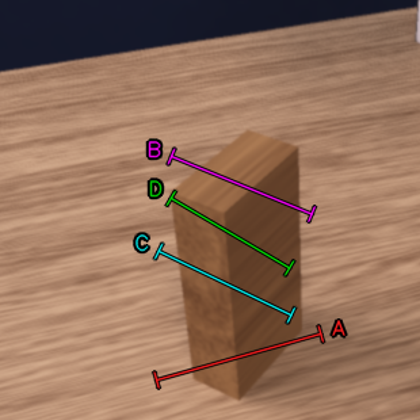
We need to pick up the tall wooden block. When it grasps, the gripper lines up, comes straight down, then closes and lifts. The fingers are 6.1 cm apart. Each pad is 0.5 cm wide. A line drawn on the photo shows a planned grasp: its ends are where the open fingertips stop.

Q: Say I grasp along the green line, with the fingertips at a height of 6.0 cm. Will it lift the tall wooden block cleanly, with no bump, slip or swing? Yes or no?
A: Yes
